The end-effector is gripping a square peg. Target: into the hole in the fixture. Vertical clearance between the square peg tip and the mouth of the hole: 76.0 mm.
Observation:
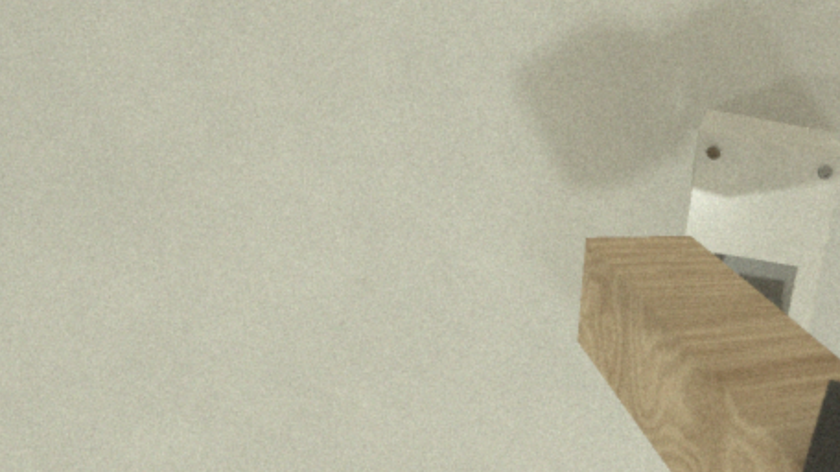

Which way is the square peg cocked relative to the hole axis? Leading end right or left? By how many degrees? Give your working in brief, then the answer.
Leading end at [633, 286]
50 mm back along its center line: [730, 389]
If it were straight, that would be at [591, 388]
The difference has a component of 135.8 px right
At about 5.66 px/mm, that's 135.8 / 5.66 = 24.0 mm
Its tail end leans asin(24.0 / 50) = 29° that way, so its leading end points left
Answer: left, 29°

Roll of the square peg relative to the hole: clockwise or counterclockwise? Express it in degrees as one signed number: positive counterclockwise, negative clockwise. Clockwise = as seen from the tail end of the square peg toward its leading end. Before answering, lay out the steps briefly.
Across its leading end, its midline runs from [583, 289] to [680, 284]
Matched to the hole, that would run from [583, 287] to [680, 285]
So it's rolled about 1° counterclockwise
Answer: +1

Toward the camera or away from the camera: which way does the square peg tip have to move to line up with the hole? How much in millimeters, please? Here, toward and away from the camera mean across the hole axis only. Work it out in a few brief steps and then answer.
Leading end at [633, 286], hole at [749, 298]
Gap along the axis ≈ 76.0 mm
Pushed straight in, it lands at [669, 199]
Its miss has a component of 80.9 px toward the camera
Scale that way ≈ 2.99 px/mm
Offset = 80.9 / 2.99 = 27.1 mm
Answer: away, 27.1 mm

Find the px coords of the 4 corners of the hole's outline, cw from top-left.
[714, 252], [797, 266], [782, 342], [701, 329]

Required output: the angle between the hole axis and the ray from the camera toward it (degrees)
22°

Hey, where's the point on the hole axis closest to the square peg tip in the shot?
[742, 413]
